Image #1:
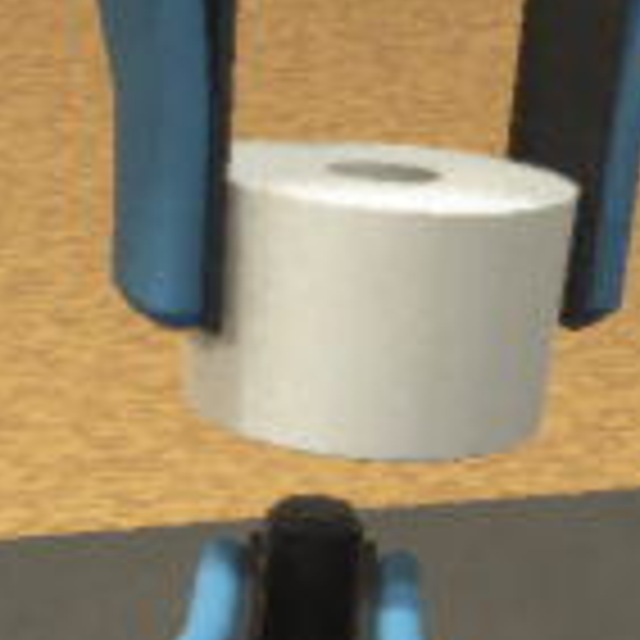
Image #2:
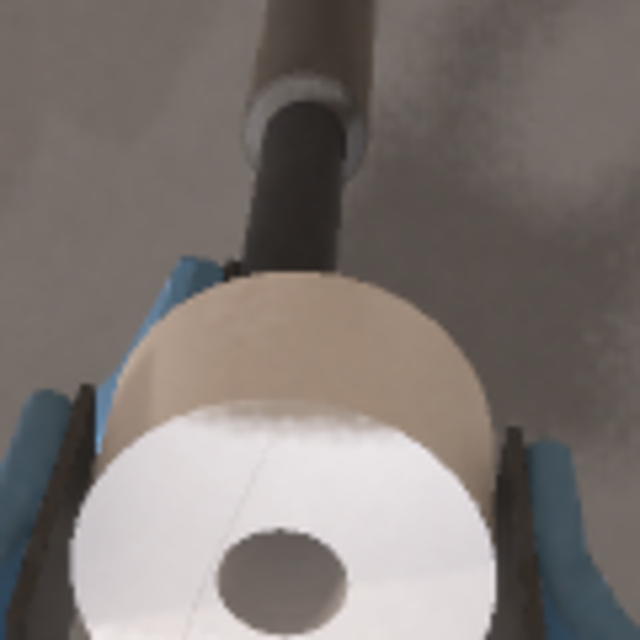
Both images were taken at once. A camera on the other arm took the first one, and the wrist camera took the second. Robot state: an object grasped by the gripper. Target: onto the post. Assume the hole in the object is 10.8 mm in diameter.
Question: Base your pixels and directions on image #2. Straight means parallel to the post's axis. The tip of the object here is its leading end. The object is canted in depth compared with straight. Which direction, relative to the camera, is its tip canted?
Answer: Toward the camera
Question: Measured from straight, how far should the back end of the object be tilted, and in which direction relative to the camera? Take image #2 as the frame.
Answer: 2°, toward the camera
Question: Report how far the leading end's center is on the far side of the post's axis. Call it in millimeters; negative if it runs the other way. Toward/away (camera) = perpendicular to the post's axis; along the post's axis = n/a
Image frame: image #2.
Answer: +2
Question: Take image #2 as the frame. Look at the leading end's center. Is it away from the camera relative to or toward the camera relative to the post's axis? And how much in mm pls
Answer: Away, 2 mm
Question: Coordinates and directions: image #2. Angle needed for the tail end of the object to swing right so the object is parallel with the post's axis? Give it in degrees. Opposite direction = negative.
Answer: +1
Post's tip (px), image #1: (316, 506)
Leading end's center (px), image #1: (362, 403)
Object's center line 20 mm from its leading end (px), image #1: (383, 189)
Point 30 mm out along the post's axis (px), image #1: (344, 195)
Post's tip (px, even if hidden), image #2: (276, 363)
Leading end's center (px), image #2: (299, 444)
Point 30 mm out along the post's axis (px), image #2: (254, 537)
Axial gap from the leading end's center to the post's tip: 11 mm
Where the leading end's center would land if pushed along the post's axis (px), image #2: (305, 385)
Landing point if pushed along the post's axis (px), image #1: (351, 511)
